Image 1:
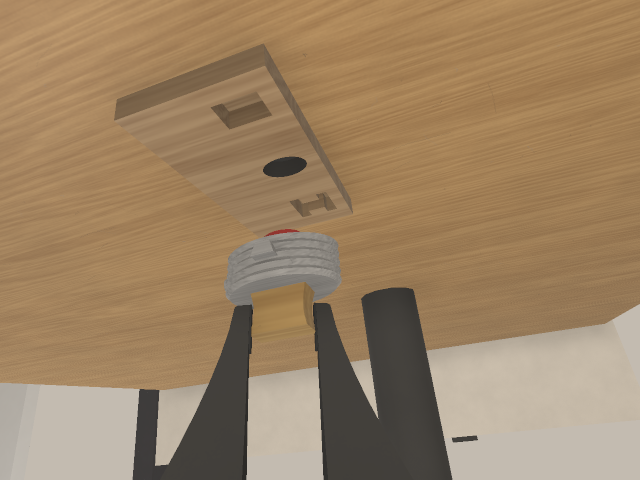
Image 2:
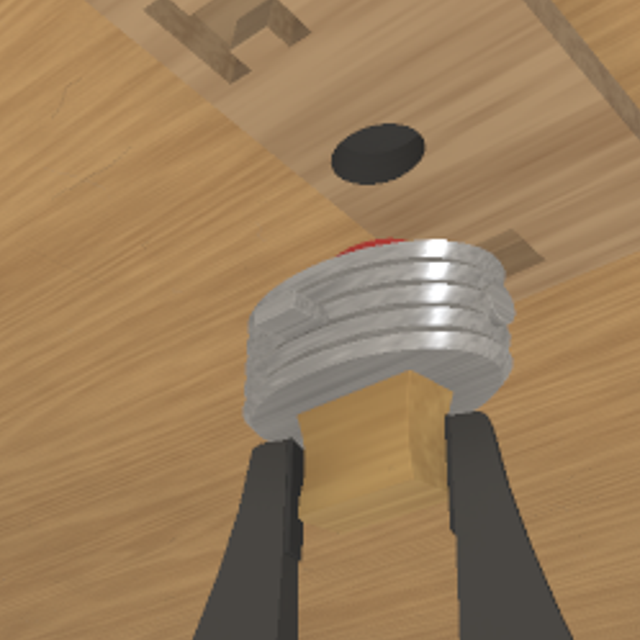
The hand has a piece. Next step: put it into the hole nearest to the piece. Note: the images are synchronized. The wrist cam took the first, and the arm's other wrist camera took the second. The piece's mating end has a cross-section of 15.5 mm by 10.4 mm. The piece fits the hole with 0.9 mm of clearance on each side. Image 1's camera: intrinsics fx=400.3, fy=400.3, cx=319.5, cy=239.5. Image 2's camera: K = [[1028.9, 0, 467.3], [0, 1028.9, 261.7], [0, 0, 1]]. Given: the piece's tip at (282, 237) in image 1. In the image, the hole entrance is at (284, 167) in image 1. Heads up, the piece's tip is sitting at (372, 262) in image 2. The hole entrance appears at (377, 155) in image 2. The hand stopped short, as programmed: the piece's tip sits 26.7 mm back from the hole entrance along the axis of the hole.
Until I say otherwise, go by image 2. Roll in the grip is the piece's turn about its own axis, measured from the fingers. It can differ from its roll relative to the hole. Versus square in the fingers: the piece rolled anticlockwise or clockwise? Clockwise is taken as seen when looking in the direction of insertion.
anticlockwise

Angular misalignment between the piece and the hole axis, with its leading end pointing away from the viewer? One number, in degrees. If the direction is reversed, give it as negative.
-6

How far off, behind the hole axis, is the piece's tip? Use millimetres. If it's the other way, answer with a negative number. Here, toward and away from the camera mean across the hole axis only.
-5.7

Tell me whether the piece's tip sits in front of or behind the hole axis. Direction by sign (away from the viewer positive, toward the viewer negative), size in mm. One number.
-5.7

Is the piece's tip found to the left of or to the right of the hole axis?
right

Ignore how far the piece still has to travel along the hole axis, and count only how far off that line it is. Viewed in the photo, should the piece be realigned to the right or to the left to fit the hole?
Left

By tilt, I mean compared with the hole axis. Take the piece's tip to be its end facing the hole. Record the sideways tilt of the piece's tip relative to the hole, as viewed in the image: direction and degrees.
Left, 6°

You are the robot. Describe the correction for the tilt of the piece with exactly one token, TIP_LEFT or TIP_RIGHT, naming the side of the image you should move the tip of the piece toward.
TIP_RIGHT

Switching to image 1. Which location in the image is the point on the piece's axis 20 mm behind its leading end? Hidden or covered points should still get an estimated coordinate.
(282, 288)

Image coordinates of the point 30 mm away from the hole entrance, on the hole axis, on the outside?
(290, 239)

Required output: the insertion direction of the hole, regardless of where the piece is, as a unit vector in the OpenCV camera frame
[-0.10, -0.91, 0.41]

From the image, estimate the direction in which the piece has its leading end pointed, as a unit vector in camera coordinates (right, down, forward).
[-0.06, -0.84, 0.53]

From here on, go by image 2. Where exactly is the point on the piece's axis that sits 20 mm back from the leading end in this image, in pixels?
(373, 391)

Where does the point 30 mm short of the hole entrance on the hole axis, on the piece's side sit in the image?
(362, 303)

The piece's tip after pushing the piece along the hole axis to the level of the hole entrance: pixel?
(385, 130)

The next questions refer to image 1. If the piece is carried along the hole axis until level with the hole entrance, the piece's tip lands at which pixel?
(277, 175)

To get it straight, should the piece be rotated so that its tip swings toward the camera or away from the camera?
Toward the camera
